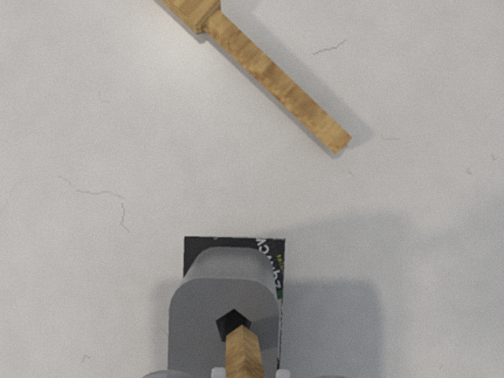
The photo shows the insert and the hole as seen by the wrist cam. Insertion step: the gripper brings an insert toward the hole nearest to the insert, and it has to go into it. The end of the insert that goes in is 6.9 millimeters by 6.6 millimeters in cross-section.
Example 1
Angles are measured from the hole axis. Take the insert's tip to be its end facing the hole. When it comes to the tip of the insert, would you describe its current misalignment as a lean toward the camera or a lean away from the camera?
Away

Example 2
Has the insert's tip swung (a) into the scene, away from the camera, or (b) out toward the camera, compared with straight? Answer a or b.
a

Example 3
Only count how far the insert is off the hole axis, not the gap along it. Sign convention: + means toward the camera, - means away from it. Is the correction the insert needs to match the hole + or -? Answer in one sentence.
The correction is +.

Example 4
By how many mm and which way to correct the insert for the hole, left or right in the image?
2.2 mm left

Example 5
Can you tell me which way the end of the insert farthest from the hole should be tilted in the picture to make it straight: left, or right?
Left

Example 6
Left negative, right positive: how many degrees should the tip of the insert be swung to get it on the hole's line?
3°

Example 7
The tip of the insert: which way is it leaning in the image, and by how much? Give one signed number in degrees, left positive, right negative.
3°
